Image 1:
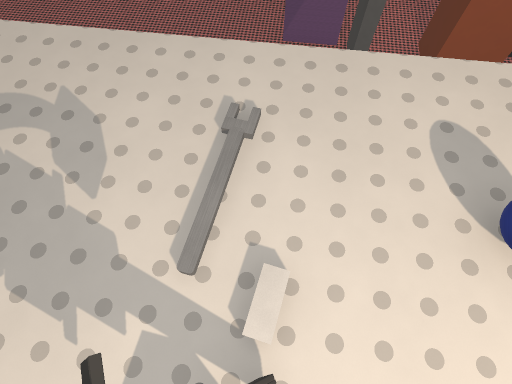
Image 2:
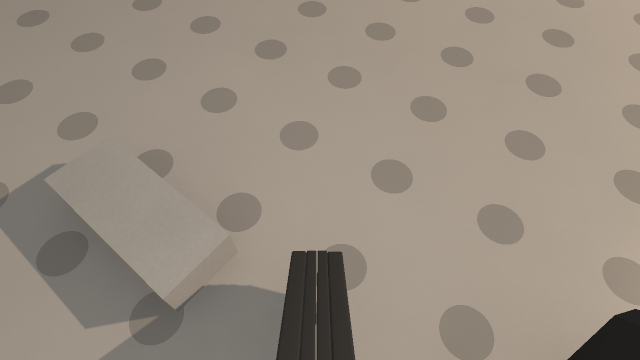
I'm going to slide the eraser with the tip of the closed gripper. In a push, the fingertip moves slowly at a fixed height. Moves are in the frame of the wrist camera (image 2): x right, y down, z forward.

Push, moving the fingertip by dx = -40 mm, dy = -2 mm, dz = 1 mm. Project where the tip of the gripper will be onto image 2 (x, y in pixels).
(154, 266)

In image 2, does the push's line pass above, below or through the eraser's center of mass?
Below it

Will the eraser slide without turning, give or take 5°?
No.
